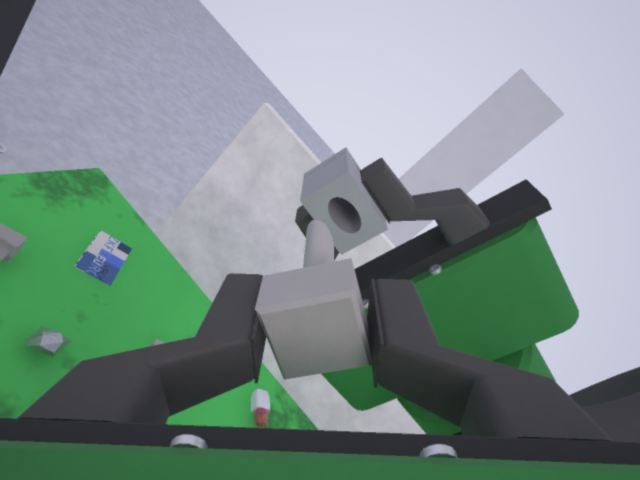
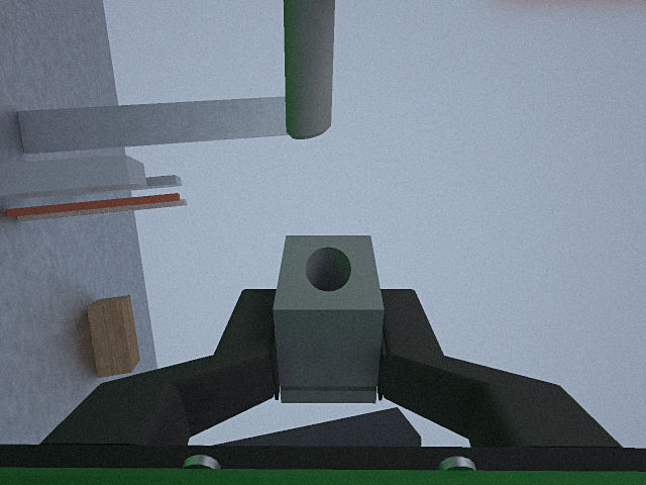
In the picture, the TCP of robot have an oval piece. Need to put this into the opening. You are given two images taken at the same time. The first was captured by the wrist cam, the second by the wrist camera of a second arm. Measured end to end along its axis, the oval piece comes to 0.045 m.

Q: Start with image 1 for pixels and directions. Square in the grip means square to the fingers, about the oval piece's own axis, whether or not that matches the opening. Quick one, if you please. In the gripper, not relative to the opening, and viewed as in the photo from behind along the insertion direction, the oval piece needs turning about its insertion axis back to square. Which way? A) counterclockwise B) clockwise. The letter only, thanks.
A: B

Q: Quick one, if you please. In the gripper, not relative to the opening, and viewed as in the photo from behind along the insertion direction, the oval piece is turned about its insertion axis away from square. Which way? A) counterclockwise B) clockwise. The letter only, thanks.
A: A

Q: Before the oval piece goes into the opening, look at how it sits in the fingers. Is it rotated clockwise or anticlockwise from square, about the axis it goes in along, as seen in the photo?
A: It's rotated anticlockwise from square.

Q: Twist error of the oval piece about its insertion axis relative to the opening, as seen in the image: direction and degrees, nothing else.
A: clockwise 20°

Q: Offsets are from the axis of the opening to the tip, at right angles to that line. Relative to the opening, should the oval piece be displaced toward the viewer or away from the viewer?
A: Away from the viewer

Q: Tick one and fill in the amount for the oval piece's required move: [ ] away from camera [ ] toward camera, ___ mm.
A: Away from camera, 6.1 mm

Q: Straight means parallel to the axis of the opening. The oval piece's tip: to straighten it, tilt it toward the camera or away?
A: Toward, by 3°.

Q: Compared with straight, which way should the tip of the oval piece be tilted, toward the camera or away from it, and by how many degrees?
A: Toward the camera, 3°

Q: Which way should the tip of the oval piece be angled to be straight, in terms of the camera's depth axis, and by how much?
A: Toward the camera, 3°

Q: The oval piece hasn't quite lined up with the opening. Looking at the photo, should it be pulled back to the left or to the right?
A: It should be pulled back to the right.

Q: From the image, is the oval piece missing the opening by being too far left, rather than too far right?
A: Yes
